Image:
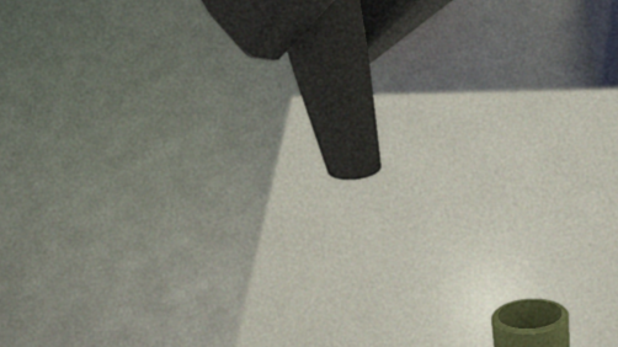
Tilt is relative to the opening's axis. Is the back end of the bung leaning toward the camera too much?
Yes
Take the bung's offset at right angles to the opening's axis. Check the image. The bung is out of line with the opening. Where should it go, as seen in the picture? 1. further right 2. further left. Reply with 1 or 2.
1
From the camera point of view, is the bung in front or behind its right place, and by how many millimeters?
Behind, 12.1 mm
